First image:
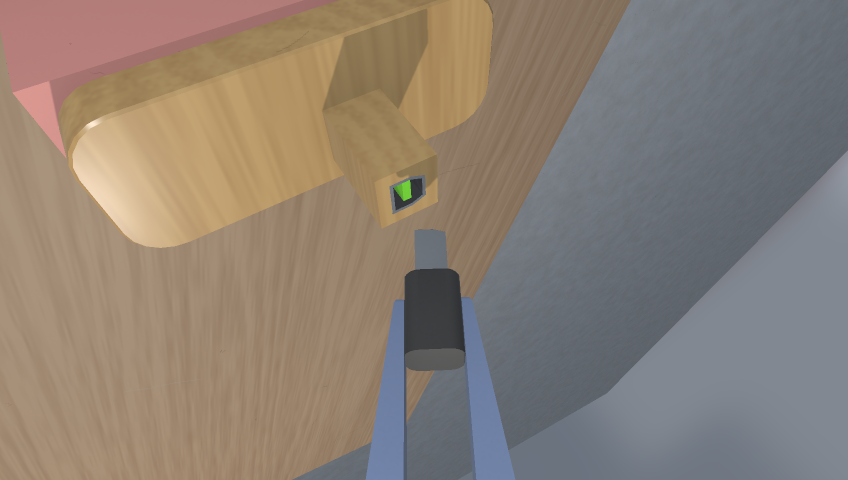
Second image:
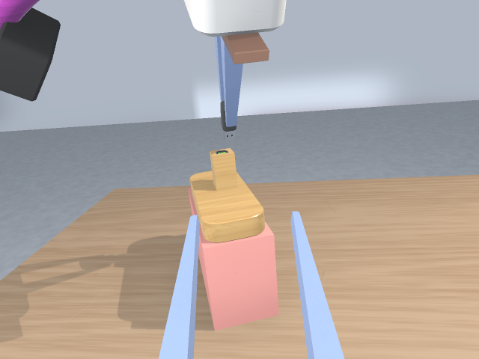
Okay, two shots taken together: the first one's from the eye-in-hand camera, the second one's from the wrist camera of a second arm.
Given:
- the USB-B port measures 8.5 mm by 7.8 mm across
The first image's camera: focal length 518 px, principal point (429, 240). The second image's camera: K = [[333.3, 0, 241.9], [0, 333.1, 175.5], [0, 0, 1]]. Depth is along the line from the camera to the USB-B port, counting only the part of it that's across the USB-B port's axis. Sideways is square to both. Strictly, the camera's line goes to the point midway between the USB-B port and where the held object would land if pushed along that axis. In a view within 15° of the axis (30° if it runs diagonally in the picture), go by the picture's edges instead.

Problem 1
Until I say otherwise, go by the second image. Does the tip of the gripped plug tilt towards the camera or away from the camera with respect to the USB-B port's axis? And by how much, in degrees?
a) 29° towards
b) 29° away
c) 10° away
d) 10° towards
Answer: b
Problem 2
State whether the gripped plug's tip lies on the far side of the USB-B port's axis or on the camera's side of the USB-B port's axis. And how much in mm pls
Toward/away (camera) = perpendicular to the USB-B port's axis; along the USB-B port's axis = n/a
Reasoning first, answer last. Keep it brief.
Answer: The second image: tip at (228, 138), USB-B port at (221, 152)
The first image: tip at (430, 238), USB-B port at (408, 192)
Let g be the gap along the axis, d the offset away from the second image's camera, and s the offset to the right in the second image
s ≈ 6.7 mm
In the second image it looks 10.1 mm out along the axis: 0.97 g + 0.26 d = 10.1
In the first image it looks -2.6 mm across the axis (right is positive): 0.86 d - 0.51 s = -2.6
Solving: g = 10.2 mm, d = 1.0 mm
=> 1.0 mm to the far side
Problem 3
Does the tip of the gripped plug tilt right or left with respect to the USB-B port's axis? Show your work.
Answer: Tip at (228, 138)
10 mm back along its center line: (228, 128)
If it were straight, that would be at (227, 125)
The difference has a component of 0.8 px right
At about 1.3 px/mm, that's 0.8 / 1.3 = 0.6 mm
Its back end leans asin(0.6 / 10) = 3° that way, so its tip points left
=> left
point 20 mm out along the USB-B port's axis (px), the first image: (453, 250)
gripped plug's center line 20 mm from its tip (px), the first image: (433, 311)
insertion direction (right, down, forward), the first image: [-0.52, -0.69, 0.51]
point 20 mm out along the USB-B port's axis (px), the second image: (218, 127)
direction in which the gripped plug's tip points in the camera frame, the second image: [-0.03, 0.67, 0.75]
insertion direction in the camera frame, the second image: [0.09, 0.94, 0.33]
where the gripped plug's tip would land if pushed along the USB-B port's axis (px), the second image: (230, 150)
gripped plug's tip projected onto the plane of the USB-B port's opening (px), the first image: (409, 210)
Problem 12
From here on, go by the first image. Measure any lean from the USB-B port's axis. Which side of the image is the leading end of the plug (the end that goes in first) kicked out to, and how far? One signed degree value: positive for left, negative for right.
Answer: -27°
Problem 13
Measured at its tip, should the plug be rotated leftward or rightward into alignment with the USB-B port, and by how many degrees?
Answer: Leftward, 27°
